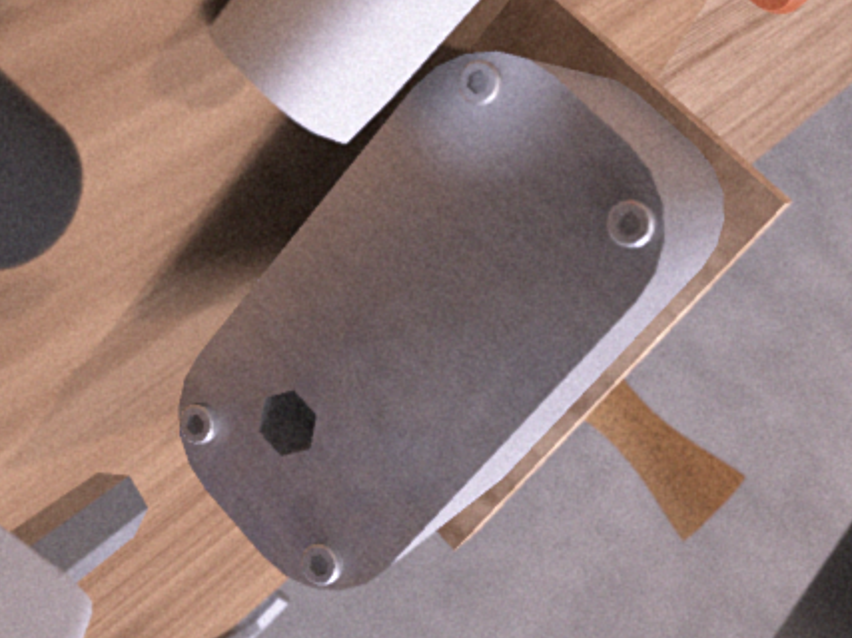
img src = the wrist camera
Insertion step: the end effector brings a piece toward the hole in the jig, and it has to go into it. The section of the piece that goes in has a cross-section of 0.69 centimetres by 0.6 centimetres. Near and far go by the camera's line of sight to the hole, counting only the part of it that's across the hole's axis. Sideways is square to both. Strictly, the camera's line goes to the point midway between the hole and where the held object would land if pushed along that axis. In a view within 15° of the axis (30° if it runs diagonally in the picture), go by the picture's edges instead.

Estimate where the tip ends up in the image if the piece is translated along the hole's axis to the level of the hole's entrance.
[248, 445]
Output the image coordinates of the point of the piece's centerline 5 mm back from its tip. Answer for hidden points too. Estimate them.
[87, 525]
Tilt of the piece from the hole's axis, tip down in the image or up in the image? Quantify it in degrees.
up, 9 degrees
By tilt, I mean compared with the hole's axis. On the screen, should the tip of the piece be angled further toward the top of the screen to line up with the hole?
No
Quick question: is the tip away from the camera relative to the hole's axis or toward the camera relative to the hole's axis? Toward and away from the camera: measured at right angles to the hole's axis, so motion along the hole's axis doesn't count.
away
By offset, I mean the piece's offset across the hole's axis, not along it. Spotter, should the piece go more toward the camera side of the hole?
Yes
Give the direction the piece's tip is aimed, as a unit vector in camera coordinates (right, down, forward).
[0.29, -0.16, 0.94]
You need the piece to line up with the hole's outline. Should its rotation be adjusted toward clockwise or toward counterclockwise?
It should be adjusted toward counterclockwise.
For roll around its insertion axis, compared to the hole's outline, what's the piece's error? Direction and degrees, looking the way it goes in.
Clockwise 19°
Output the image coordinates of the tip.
[118, 502]
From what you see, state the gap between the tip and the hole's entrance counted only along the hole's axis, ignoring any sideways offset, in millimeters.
23.2 mm
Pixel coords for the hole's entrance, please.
[287, 423]
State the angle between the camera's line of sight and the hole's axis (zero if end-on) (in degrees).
32 degrees
